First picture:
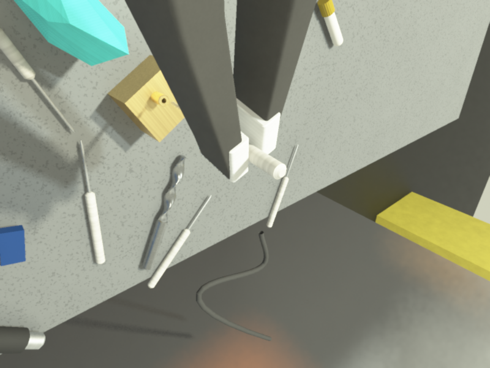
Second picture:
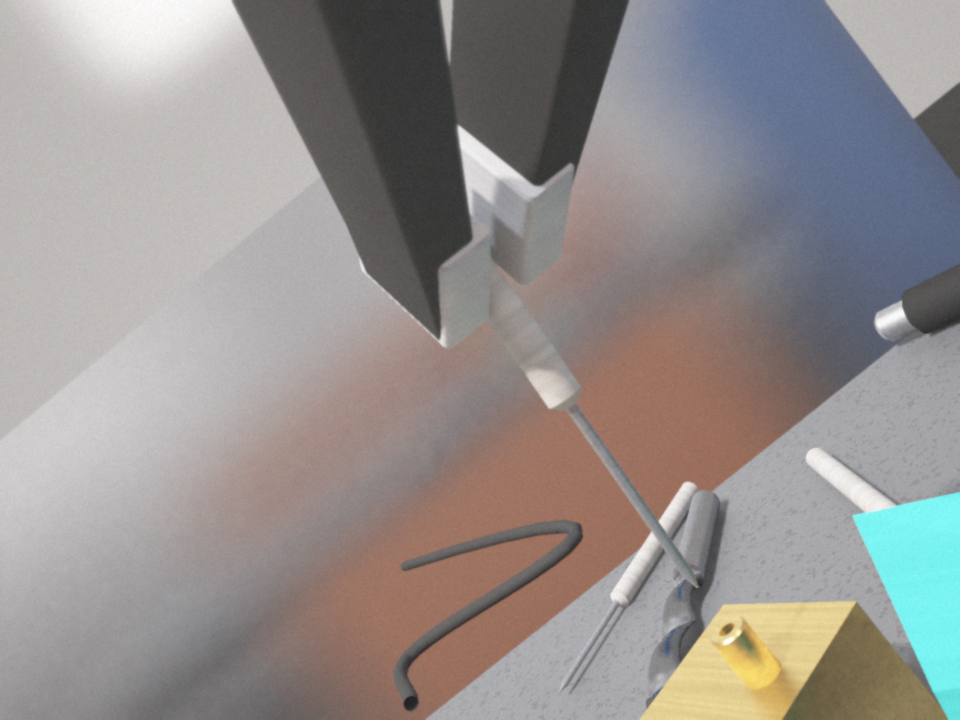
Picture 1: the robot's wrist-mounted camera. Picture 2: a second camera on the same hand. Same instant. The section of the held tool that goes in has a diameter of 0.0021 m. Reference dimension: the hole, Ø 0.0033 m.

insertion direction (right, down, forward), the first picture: [-0.63, -0.39, 0.67]
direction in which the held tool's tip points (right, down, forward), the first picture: [-0.58, -0.44, 0.68]
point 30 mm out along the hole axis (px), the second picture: (622, 500)
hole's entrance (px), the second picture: (726, 629)
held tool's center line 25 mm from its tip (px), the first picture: (189, 114)
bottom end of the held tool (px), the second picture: (697, 587)

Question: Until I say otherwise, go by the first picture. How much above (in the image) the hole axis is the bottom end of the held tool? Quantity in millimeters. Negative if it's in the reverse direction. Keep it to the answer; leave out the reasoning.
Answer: 1.2

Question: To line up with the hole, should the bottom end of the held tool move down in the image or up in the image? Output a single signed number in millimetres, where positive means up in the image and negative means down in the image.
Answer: -1.2

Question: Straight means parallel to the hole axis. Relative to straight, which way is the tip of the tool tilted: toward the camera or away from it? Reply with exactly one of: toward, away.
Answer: away
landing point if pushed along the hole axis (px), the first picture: (162, 98)
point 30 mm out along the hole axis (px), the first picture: (189, 112)
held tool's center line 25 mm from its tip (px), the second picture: (616, 471)
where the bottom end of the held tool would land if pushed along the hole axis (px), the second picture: (733, 631)
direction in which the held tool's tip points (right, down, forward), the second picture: [0.57, 0.82, 0.03]
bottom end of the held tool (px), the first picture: (170, 101)

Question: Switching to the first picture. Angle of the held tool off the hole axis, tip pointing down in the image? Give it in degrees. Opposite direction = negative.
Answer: -4

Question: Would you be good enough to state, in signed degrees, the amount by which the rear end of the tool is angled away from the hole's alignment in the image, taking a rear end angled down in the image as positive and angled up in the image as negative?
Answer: +4°

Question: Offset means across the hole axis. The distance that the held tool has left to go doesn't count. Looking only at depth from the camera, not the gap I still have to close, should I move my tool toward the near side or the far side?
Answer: Toward the far side.

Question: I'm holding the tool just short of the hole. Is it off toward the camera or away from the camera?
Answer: It's off toward the camera.
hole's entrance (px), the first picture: (164, 100)

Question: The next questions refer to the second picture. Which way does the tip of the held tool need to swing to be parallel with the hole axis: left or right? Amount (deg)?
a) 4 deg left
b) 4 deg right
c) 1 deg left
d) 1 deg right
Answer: b
